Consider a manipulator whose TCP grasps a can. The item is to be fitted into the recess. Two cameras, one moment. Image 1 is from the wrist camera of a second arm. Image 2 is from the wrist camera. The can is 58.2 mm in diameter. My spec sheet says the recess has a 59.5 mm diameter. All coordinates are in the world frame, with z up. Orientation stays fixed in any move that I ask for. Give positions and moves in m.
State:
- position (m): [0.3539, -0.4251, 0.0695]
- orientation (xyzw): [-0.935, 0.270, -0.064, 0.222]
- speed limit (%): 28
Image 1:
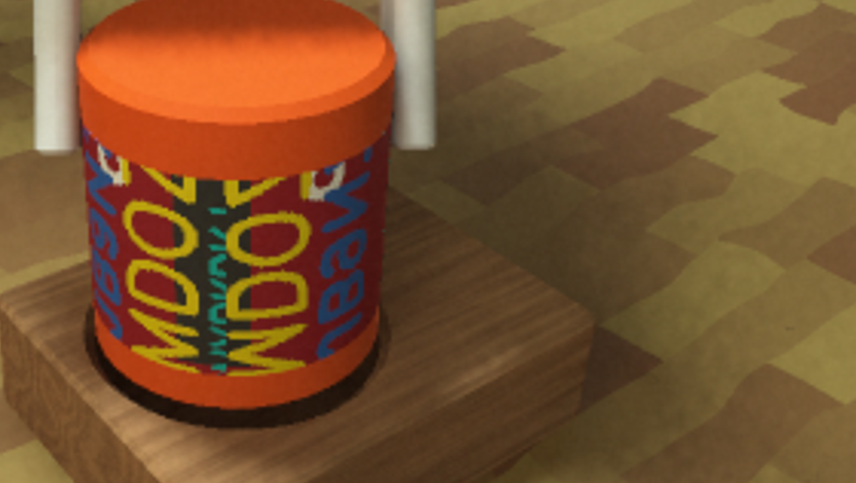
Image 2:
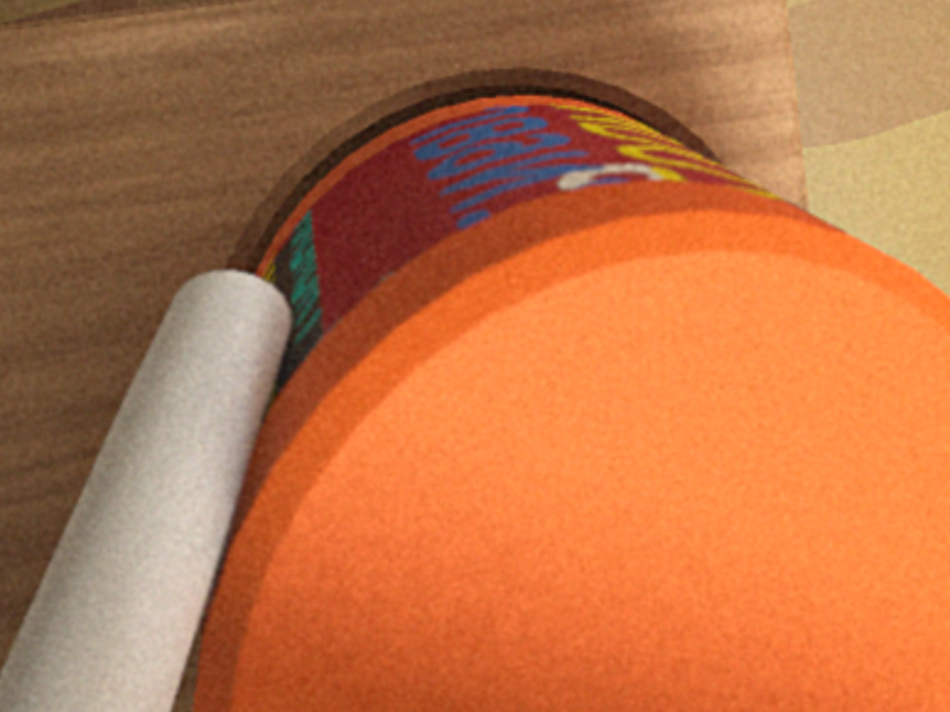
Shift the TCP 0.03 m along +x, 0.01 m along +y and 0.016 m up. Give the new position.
[0.3839, -0.4151, 0.0855]
